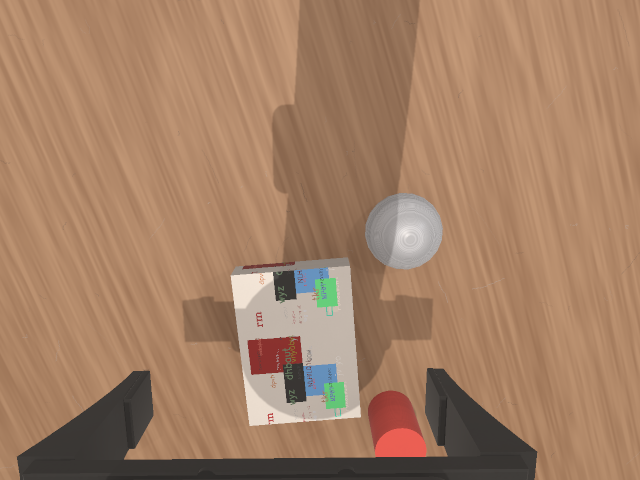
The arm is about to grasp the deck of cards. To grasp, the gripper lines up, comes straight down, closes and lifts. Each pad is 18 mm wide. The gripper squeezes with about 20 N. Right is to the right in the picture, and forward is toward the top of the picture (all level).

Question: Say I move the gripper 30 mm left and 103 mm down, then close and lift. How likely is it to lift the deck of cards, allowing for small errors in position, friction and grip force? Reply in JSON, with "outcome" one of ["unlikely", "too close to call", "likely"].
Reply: {"outcome": "unlikely"}

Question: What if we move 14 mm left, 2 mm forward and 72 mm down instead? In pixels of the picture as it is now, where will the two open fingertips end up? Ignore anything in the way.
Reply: (170, 315) and (367, 313)

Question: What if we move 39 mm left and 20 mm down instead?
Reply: (69, 367) and (316, 365)
